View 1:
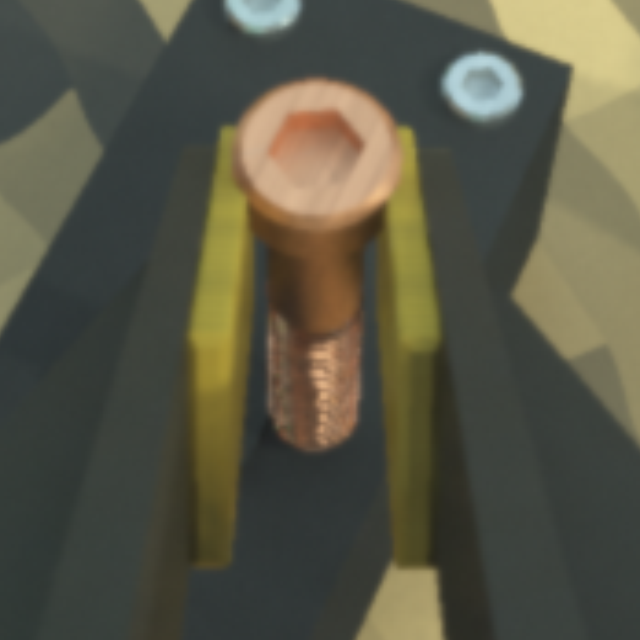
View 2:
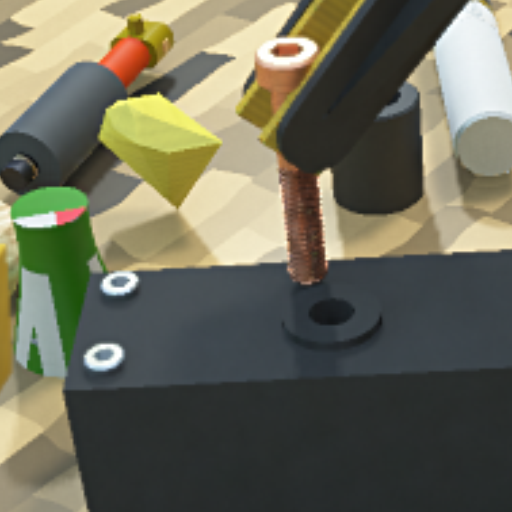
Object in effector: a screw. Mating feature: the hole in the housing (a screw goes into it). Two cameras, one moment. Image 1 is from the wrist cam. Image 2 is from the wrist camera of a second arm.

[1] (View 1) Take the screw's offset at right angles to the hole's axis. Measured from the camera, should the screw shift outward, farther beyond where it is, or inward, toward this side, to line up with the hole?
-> Outward
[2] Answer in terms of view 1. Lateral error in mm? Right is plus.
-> 10.5 mm
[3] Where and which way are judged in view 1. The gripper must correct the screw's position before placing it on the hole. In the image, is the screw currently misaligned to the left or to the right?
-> To the right
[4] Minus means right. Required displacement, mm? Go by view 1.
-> 10.5 mm
